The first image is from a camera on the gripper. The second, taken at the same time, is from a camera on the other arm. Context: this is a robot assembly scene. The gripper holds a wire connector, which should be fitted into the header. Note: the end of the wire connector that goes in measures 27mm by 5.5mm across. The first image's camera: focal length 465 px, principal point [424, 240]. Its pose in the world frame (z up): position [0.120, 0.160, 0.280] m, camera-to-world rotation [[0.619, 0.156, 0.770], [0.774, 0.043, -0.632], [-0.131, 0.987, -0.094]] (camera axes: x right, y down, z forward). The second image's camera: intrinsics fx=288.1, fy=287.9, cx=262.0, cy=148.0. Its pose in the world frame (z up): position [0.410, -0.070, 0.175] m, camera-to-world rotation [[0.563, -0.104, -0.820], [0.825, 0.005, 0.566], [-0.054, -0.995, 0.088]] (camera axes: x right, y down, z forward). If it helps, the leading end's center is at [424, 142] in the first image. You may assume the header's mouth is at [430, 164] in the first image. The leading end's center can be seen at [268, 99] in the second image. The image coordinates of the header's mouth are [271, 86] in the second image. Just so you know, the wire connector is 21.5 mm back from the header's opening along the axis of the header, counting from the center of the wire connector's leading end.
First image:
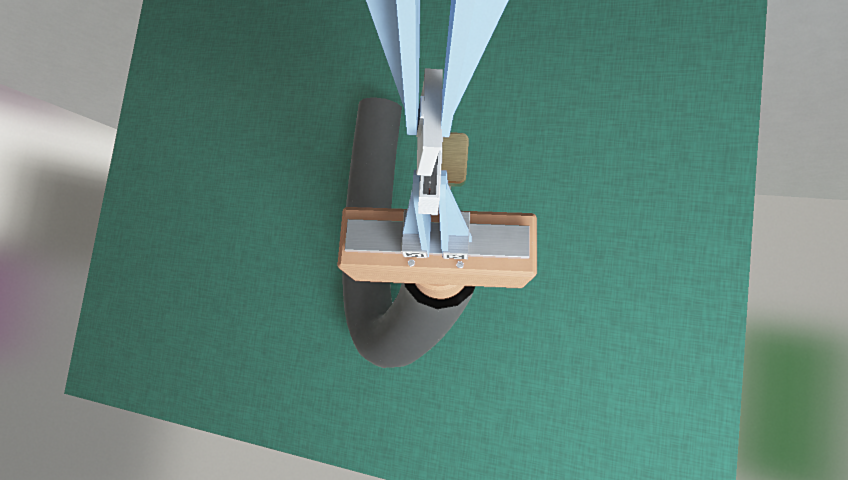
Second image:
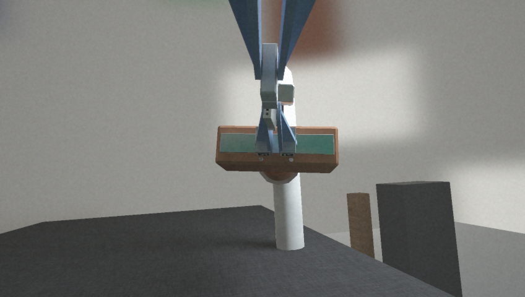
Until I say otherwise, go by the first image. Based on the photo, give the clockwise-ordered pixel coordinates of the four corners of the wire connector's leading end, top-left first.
[418, 110], [432, 111], [431, 175], [416, 175]

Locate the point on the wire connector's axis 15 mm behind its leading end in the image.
[429, 123]

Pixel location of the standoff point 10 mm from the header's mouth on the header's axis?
[431, 155]

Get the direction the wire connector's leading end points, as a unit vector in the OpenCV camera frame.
[-0.11, 0.24, 0.97]

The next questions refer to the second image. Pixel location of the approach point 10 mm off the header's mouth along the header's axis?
[271, 93]

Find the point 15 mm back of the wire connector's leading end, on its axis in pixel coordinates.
[271, 107]

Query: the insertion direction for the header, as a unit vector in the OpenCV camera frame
[-0.08, -0.23, -0.97]

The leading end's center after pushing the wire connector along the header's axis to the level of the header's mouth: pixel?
[266, 86]

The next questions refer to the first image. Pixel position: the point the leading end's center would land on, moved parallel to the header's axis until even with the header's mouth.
[423, 164]

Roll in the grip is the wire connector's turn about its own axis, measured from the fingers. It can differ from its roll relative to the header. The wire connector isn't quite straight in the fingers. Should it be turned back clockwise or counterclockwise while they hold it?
It should be turned back clockwise, 2 degrees.

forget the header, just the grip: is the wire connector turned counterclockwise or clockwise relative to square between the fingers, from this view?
counterclockwise

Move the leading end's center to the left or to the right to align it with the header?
Right

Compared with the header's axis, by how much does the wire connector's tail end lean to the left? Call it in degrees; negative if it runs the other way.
-5

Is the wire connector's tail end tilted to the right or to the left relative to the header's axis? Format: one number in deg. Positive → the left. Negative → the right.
-5

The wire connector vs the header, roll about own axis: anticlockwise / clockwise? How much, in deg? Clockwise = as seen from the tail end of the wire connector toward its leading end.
2 deg anticlockwise

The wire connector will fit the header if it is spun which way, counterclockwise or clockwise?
clockwise

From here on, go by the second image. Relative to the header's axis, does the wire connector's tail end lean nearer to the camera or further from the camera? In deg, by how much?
1 deg nearer
